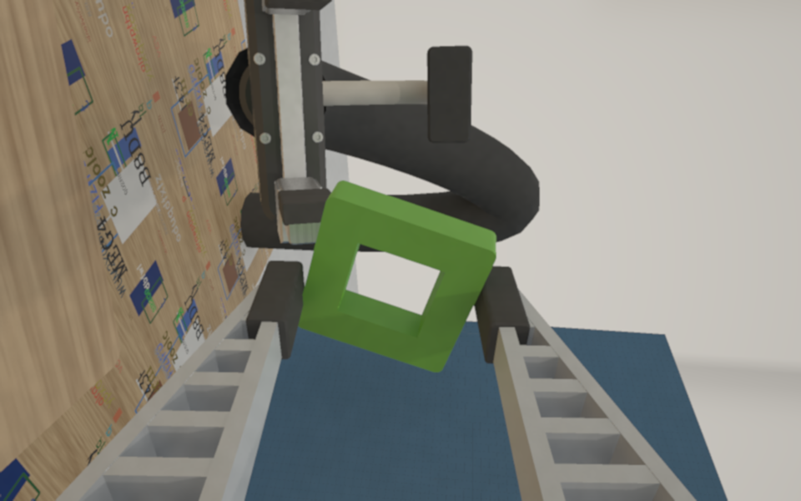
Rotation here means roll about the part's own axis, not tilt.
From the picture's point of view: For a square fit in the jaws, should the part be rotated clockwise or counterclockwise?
counterclockwise

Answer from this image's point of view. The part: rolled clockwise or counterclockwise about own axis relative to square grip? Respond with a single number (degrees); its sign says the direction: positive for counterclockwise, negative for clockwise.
-15.0

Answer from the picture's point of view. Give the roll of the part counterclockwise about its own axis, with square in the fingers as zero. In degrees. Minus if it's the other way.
-15.0
